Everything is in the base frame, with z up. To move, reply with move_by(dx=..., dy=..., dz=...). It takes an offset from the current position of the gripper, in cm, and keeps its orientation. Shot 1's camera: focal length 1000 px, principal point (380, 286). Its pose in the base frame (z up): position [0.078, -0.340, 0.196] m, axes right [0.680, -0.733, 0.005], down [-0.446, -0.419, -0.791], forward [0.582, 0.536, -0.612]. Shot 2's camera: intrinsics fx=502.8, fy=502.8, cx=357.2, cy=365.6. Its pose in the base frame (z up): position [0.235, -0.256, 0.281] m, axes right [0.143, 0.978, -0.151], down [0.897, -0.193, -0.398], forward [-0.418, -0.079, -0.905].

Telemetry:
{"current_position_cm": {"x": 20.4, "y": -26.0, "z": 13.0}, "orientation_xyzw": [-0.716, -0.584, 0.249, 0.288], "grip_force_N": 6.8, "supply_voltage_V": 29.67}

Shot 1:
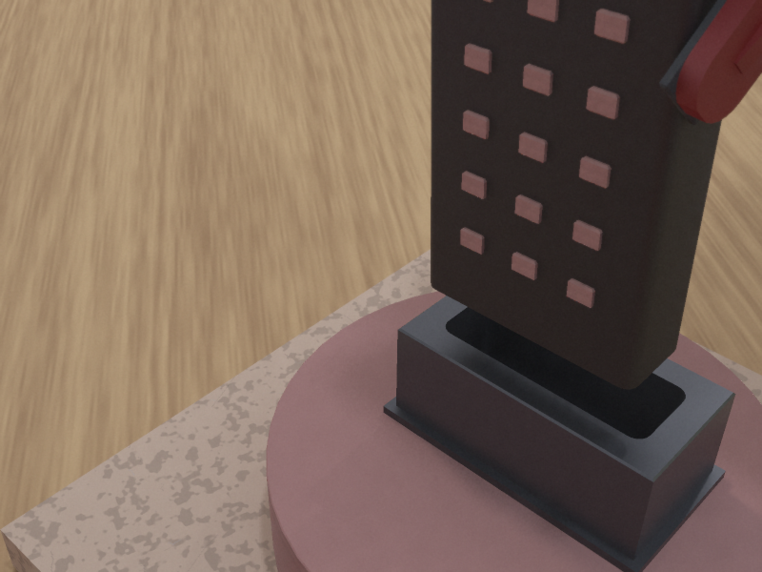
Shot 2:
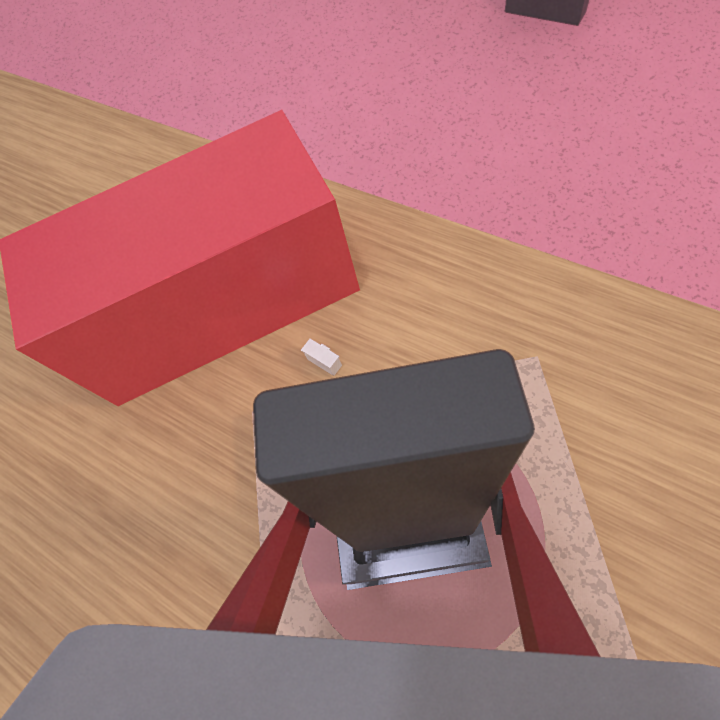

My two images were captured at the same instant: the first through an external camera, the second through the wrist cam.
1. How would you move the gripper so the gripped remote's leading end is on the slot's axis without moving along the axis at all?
move_by(dx=0.3, dy=-0.2, dz=0.0)

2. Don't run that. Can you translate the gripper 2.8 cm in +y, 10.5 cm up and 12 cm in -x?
move_by(dx=-12.0, dy=2.8, dz=10.5)
